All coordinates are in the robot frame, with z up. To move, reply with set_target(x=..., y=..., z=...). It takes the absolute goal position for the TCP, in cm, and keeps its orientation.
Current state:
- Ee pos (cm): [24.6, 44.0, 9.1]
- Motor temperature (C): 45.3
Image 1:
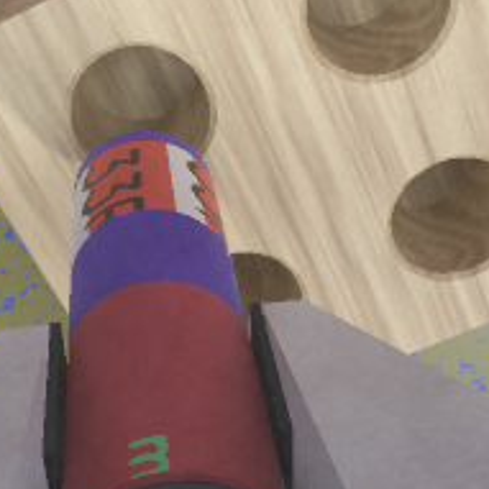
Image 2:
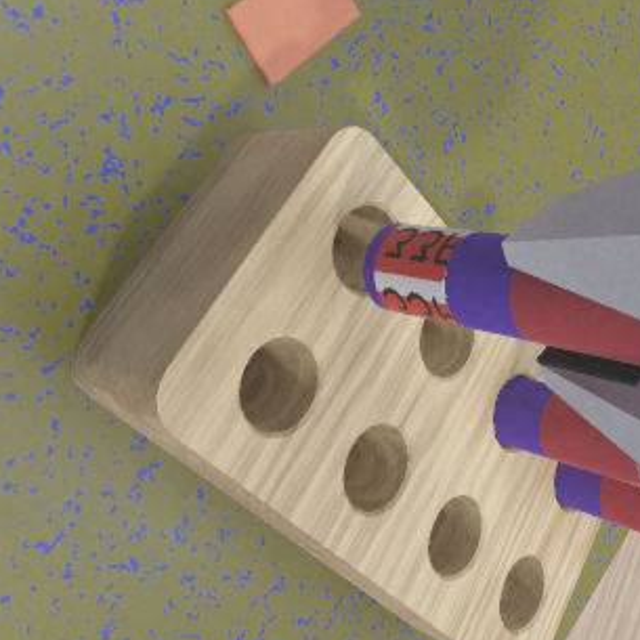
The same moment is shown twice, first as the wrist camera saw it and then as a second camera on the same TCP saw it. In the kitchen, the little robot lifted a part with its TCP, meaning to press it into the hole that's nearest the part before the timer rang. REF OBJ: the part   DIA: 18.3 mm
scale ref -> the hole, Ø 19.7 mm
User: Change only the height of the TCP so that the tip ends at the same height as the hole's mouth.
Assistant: set_target(x=24.6, y=44.0, z=7.7)
